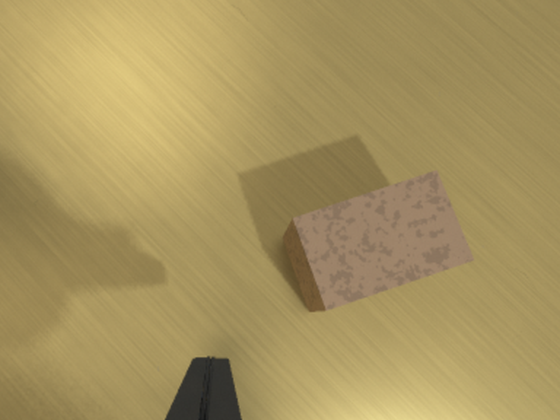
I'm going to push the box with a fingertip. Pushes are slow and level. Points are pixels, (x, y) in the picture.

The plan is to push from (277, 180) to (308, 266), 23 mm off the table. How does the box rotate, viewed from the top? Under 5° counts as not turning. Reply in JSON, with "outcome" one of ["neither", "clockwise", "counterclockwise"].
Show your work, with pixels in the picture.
In the picture, it goes mostly down.
The center of mass is at (367, 247).
The push's line passes left of the center of mass.
Pushing down, left of the center of mass, turns it counterclockwise.
Answer: {"outcome": "counterclockwise"}
